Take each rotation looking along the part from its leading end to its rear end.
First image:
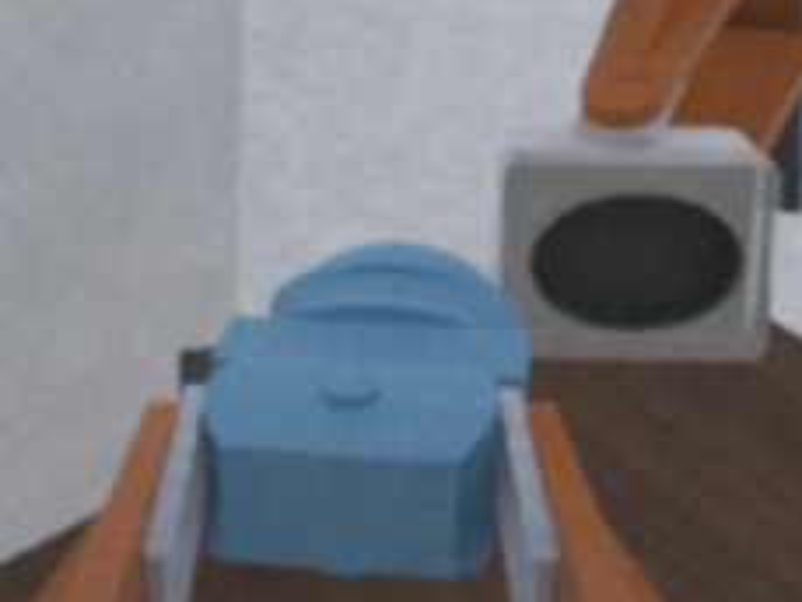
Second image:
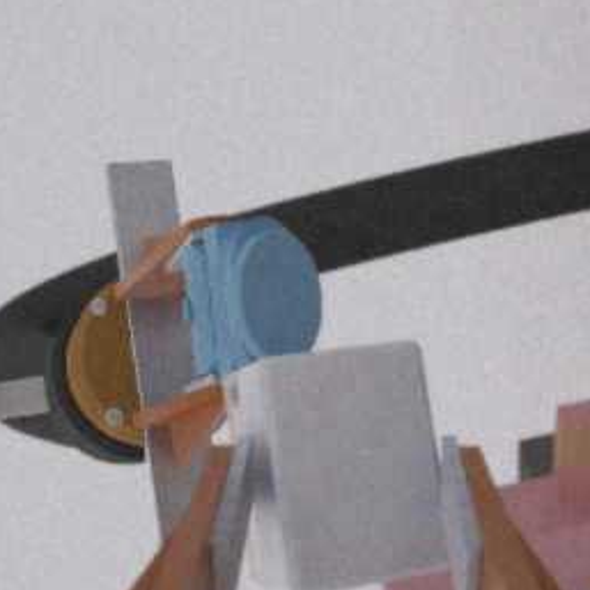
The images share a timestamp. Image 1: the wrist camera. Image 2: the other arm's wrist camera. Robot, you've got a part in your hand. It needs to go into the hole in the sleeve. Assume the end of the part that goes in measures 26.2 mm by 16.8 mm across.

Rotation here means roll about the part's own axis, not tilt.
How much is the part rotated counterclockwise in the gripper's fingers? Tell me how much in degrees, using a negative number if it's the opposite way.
0
